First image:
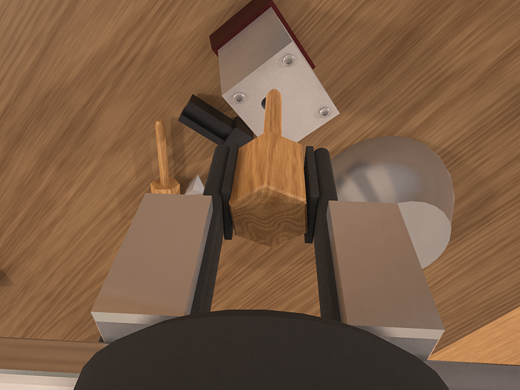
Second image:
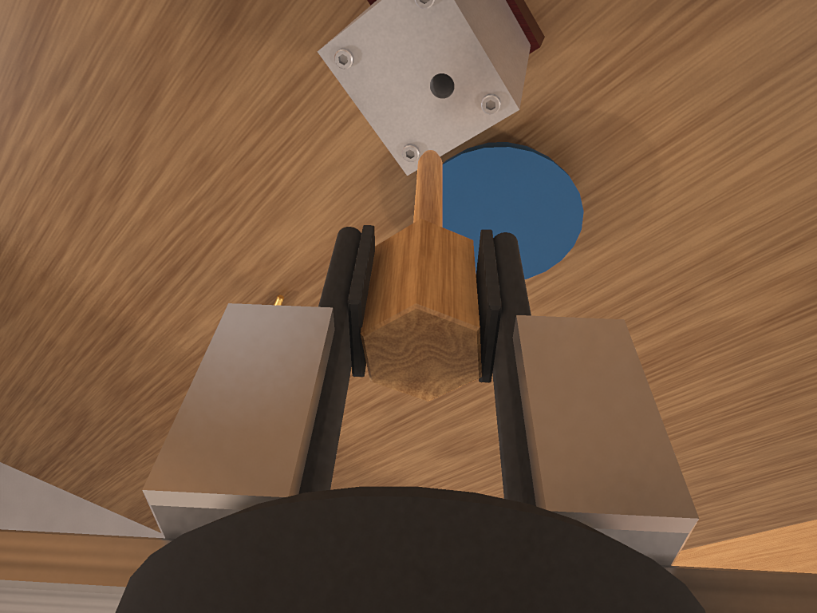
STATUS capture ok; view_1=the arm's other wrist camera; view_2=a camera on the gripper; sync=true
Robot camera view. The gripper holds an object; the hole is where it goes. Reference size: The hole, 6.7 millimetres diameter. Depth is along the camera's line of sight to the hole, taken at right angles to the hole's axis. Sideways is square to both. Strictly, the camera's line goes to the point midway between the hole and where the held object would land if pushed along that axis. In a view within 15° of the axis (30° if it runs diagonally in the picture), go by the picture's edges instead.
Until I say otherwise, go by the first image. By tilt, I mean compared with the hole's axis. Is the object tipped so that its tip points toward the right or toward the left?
Its tip points toward the right.
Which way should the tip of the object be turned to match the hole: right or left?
Left
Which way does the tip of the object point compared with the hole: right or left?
Right
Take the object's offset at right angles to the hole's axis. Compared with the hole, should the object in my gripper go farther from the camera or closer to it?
It should go farther from the camera.
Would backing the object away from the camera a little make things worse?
No
